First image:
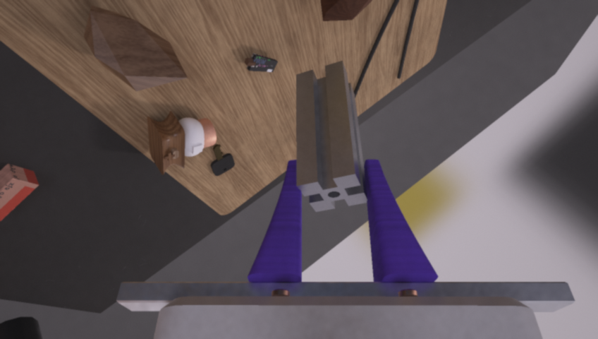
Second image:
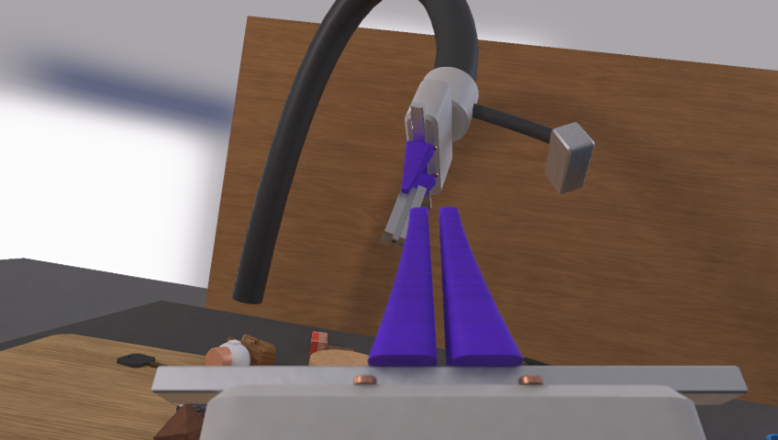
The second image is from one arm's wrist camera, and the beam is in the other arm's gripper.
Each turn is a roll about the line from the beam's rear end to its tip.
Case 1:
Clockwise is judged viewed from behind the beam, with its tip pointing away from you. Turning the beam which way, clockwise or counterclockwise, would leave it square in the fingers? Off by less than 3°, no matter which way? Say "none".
Clockwise

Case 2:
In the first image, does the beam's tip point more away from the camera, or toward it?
Away

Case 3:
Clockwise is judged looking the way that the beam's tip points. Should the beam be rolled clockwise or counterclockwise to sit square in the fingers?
Clockwise
